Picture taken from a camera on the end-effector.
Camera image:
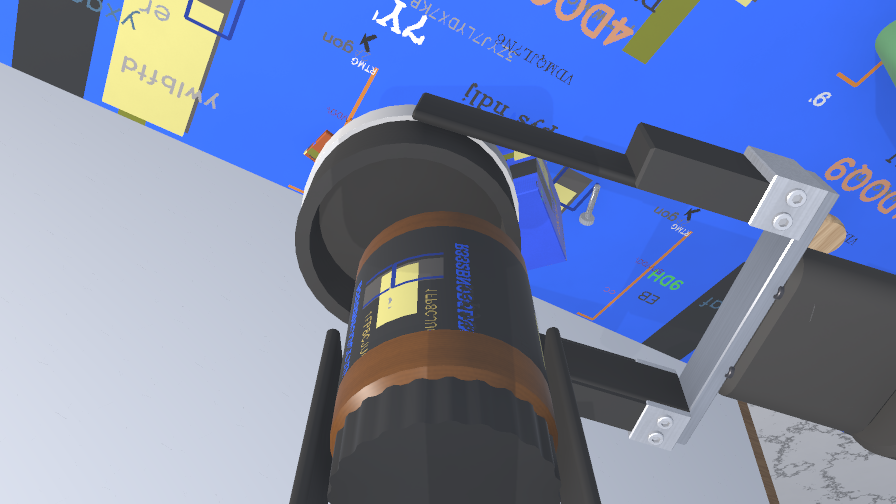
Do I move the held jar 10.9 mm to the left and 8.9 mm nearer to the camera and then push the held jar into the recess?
Not yet. Tilt the held jar's rear end 5° nearer to the camera, pivoting on its leading end. Then make that move, and slide it straight in.
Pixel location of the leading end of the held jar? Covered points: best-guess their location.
[442, 280]
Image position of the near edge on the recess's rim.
[409, 157]
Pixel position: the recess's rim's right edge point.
[506, 253]
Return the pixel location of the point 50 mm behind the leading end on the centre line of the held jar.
[443, 398]
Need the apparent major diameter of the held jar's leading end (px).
156 px
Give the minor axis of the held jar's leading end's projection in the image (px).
125 px
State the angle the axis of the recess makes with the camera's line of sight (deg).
29°
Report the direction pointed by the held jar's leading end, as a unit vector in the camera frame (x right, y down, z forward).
[-0.01, -0.56, 0.83]
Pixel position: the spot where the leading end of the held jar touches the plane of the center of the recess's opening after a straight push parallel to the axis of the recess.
[442, 275]
